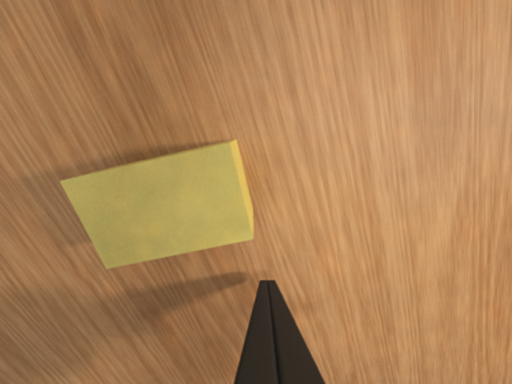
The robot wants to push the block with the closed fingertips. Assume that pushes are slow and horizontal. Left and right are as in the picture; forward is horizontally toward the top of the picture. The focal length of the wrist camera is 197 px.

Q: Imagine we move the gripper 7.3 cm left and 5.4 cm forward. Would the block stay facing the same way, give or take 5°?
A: No
